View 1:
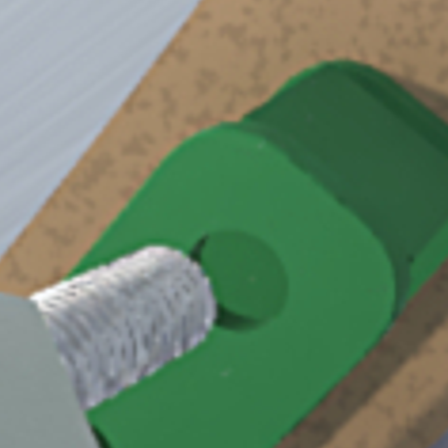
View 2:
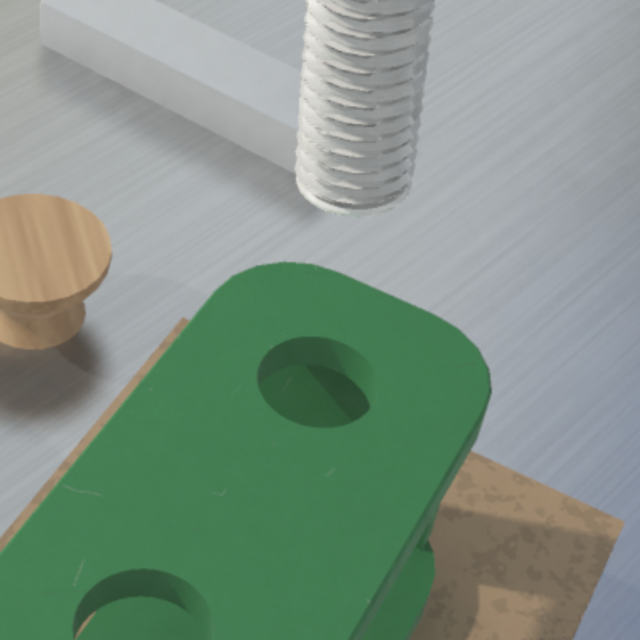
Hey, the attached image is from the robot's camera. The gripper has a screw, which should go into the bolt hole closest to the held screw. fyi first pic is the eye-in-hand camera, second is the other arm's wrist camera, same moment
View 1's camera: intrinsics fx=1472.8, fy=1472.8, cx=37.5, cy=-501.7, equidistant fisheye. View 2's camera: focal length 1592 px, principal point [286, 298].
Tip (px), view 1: [164, 299]
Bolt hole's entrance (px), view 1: [235, 281]
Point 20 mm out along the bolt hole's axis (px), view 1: [159, 341]
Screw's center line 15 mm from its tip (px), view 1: [85, 339]
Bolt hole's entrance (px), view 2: [317, 381]
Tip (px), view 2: [353, 182]
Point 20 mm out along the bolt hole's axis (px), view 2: [342, 248]
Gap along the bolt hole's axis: 22.9 mm
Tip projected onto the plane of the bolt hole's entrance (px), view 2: [324, 336]
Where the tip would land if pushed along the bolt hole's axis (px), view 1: [251, 233]
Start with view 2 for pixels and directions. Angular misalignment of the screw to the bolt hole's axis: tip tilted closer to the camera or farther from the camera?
Closer
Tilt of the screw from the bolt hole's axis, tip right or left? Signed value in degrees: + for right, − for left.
4
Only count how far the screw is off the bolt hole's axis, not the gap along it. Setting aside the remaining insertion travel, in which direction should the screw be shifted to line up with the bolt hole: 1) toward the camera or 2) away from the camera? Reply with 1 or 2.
1
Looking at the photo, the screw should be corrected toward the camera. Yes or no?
Yes
